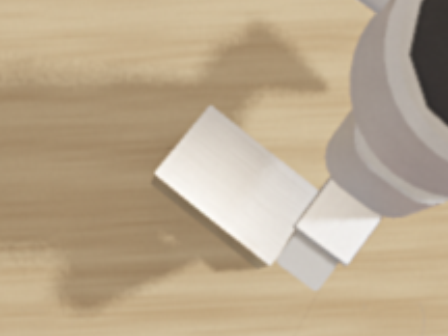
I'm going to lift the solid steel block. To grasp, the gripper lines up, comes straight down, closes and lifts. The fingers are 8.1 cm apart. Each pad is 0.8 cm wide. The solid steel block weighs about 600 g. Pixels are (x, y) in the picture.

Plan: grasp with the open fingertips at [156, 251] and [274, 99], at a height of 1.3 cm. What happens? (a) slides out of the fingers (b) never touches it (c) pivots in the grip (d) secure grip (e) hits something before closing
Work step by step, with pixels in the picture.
Way in: clear.
The fingers overlap it by 2.5 cm from their tips.
Width at the pads: 3.5 cm
Once gripped, the pads press on it head-on.
Weight: about 600 g
Center of mass: [234, 189], 1.0 cm horizontally from the middle of where it's gripped
The pads can hold that.
Answer: d
